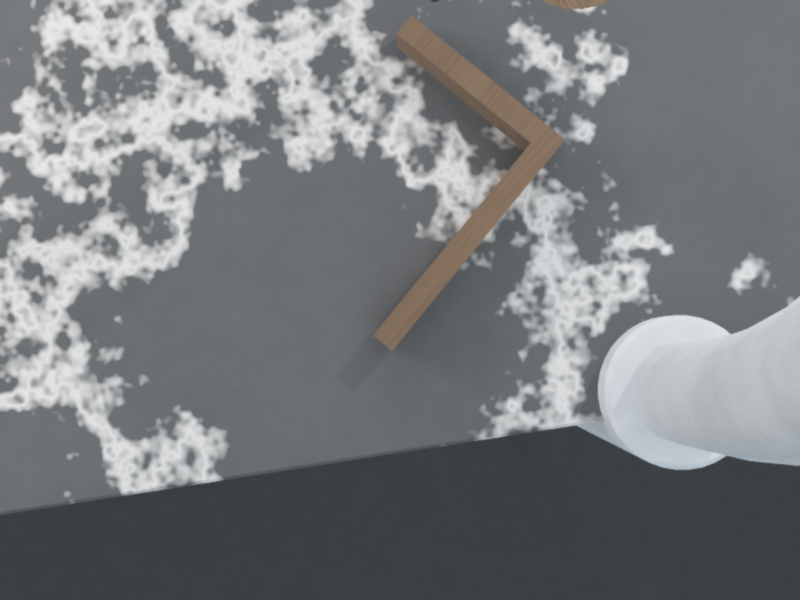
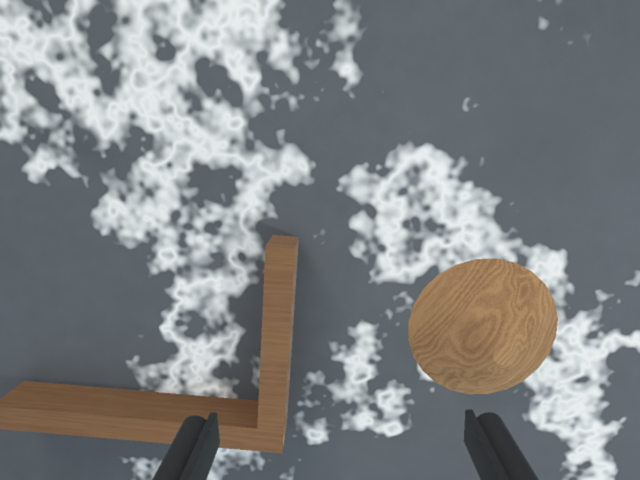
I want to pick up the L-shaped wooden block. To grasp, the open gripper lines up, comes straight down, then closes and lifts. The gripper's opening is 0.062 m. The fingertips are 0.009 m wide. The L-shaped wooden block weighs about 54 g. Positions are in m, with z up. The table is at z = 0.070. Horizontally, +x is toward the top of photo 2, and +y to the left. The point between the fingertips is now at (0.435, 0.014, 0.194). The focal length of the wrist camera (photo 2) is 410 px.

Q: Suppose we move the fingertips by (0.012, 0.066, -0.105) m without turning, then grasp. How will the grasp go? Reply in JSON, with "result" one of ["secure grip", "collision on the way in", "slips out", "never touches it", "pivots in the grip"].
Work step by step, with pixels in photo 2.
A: Open fingertips: (143, 262) and (265, 259)
Their height above the table: 0.019 m
Way in: a finger hits the L-shaped wooden block at (266, 253).
Answer: {"result": "collision on the way in"}

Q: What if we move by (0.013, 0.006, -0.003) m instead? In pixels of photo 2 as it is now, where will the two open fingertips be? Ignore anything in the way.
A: (195, 374) and (439, 371)

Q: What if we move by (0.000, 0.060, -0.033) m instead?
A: (69, 358) and (251, 355)

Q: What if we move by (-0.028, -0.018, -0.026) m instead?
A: (299, 447) and (488, 446)

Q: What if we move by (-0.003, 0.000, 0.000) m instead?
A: (219, 438) and (462, 436)

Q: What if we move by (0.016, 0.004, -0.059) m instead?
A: (248, 287) and (409, 284)

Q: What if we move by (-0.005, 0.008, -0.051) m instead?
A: (236, 347) and (400, 344)

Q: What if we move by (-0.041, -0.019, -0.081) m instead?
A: (309, 388) and (443, 386)

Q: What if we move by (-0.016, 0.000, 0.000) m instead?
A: (222, 479) and (459, 478)
